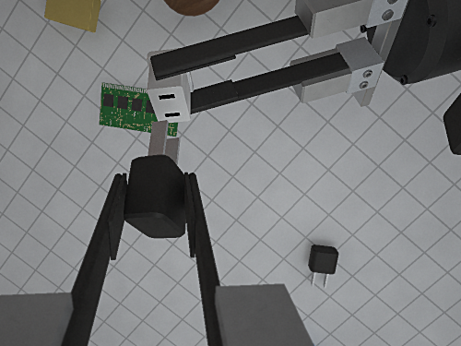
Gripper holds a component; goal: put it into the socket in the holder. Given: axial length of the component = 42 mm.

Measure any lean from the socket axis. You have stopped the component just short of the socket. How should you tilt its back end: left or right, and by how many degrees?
Right, 4°
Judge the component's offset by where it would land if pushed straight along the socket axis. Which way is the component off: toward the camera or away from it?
Toward the camera, 13.4 mm.
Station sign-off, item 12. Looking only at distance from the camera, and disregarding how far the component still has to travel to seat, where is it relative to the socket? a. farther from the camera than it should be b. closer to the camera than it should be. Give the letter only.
b
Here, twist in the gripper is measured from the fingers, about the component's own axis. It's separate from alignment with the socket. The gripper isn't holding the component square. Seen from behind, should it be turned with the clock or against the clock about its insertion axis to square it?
It should be turned with the clock.
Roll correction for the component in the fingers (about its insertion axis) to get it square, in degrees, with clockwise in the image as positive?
23°
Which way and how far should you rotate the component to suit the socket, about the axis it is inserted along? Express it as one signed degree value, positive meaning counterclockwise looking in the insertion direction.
-10°
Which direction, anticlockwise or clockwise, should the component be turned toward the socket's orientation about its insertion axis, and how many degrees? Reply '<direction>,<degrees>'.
clockwise,10
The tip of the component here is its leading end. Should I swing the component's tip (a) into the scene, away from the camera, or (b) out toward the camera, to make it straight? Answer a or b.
a
